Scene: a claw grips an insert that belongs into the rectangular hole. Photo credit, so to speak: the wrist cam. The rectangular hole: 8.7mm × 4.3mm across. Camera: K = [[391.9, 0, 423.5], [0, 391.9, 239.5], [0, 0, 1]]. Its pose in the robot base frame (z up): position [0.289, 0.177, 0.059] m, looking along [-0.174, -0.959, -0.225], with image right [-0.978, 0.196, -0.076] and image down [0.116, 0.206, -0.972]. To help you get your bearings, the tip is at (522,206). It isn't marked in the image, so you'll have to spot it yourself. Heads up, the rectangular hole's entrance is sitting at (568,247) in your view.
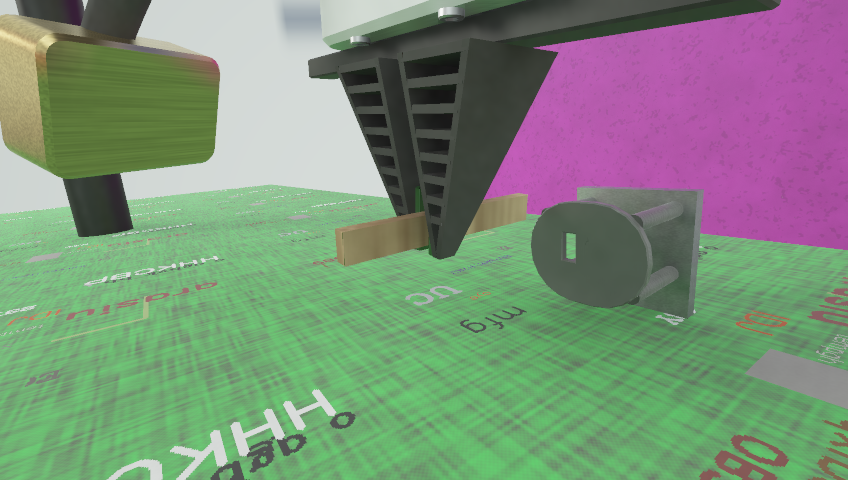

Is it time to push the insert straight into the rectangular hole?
No. Turn the insert 6° anticlockwise, as seen from its back end. Shift the insert 16.4 mm toward the bottom of the picture and 8.3 mm nearer to the camera. Then guide it straight in.
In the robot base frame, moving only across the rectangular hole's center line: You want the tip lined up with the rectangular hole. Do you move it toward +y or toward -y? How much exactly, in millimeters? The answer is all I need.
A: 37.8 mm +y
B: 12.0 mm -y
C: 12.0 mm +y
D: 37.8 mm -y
C
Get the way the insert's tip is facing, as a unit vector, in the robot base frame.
[-0.90, -0.44, 0.00]
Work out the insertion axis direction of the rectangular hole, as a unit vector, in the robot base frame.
[-0.90, -0.44, 0.00]
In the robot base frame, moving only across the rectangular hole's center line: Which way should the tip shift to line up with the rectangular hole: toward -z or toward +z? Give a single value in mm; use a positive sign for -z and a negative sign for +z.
+12.7
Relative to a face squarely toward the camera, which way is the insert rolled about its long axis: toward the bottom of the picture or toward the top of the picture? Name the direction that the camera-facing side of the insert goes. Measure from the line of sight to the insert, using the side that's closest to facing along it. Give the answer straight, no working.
down
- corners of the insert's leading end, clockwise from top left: (518,192), (528,194), (526,219), (517,217)
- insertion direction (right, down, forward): [0.79, -0.20, 0.58]
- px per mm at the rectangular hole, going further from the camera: 2.8
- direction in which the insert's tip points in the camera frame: [0.79, -0.20, 0.58]
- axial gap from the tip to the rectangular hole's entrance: 5.1 mm
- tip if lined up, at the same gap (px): (558,250)
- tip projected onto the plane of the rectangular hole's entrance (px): (532,204)
